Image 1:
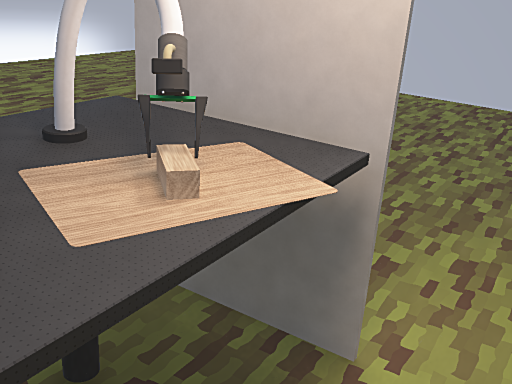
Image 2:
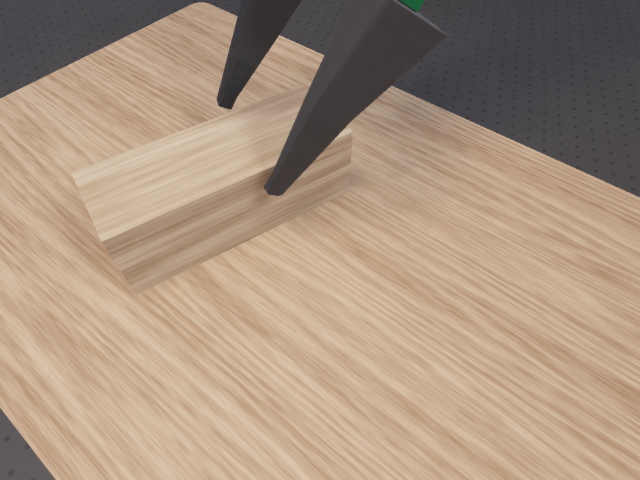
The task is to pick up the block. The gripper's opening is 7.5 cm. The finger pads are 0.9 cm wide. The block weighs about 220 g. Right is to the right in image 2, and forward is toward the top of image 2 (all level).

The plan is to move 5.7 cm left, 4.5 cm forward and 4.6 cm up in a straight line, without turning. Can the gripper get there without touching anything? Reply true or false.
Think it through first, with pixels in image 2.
Path of the gripper's tip: (245, 145) to (138, 26)
Height above the table: 4.1 cm to 8.7 cm
After 0.9 cm, a finger hits the block at (252, 174).
Answer: false
